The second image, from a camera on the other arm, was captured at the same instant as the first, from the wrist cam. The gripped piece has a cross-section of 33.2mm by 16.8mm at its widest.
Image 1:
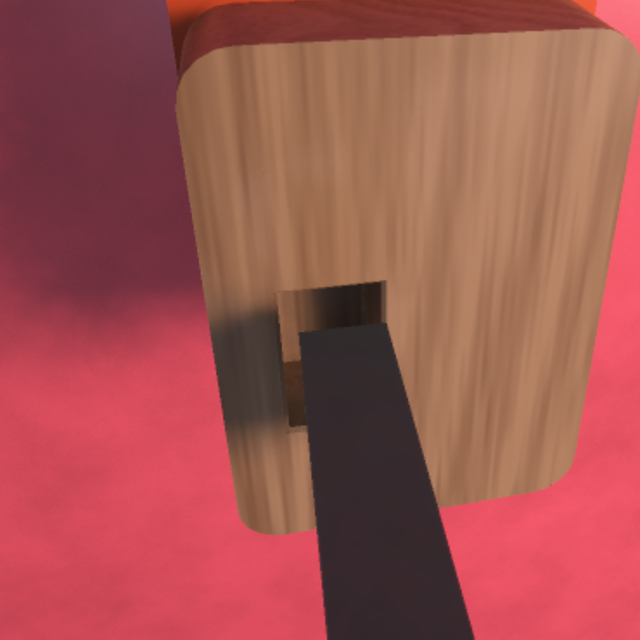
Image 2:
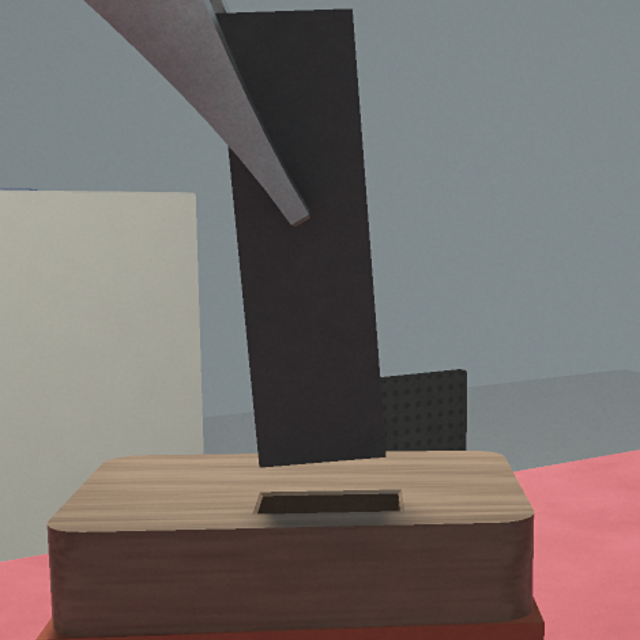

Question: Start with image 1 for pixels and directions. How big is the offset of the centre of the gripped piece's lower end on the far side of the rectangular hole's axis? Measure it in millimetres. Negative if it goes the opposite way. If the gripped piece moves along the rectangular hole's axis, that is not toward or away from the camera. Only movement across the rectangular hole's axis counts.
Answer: -1
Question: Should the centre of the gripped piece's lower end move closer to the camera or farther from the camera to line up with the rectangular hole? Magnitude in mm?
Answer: Farther, 1 mm
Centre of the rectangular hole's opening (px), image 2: (330, 501)
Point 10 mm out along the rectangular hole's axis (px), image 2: (329, 465)
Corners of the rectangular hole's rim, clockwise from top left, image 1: (277, 295), (381, 284), (382, 417), (289, 430)
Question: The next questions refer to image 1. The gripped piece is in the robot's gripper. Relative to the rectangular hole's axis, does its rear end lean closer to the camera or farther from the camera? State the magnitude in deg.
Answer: Closer, 4°
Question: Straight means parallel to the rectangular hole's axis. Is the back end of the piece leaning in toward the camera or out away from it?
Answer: toward
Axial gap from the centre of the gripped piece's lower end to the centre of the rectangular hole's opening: 13 mm
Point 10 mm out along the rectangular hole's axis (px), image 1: (339, 392)
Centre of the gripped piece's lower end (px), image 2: (323, 454)
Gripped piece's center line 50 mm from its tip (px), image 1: (385, 621)
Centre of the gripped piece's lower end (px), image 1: (346, 395)
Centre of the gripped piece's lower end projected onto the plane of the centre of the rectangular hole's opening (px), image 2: (324, 500)
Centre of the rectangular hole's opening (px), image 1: (333, 360)
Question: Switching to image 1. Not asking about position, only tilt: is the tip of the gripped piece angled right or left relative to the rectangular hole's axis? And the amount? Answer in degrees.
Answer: Right, 1°
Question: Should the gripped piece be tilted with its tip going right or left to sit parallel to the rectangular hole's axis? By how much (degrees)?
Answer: Left, 1°
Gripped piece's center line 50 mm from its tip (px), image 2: (308, 270)
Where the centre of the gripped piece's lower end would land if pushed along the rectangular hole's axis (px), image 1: (338, 354)
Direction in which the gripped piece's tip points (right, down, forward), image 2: [0.05, 0.98, 0.20]
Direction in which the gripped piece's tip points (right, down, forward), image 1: [-0.19, -0.45, 0.87]
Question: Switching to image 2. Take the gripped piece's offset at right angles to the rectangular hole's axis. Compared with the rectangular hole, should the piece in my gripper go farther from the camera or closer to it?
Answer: It should go closer to the camera.
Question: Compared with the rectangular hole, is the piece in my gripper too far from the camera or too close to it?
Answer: It's too far from the camera.
